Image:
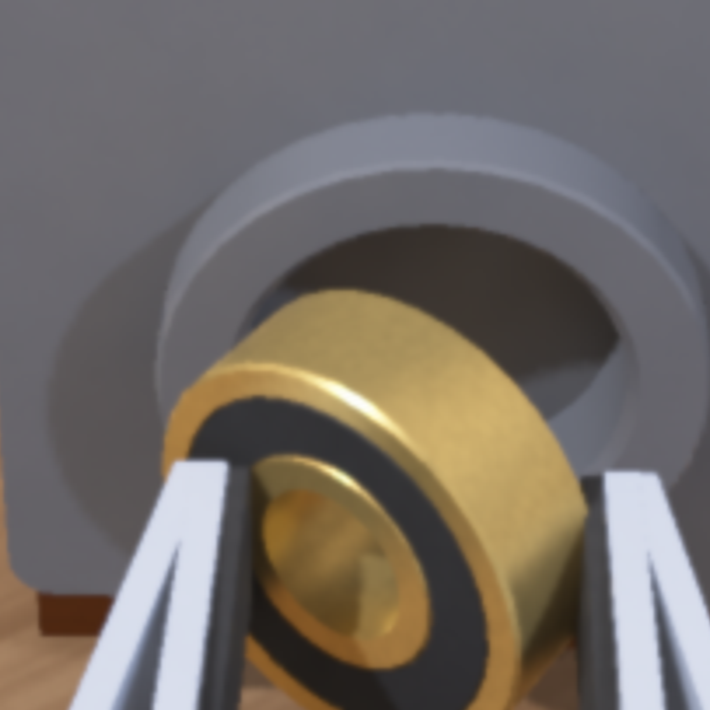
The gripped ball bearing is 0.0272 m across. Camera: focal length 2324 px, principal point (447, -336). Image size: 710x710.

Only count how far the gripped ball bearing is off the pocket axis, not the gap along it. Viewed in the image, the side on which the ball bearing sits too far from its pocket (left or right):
Left
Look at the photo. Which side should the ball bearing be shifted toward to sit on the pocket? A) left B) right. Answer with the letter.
B
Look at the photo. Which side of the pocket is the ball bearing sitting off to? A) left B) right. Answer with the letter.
A
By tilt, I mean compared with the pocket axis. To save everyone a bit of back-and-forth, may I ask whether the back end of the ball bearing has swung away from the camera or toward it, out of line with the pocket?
Toward
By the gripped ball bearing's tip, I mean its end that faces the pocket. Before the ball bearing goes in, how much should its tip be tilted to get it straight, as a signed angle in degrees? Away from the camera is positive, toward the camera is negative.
-2°
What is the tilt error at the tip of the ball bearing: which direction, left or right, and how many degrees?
Right, 34°
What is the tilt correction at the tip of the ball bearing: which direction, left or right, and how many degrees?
Left, 34°
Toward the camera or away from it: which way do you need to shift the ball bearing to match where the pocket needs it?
Away
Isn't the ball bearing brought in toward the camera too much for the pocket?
Yes
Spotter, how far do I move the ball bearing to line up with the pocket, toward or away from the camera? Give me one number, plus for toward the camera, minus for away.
-6 mm
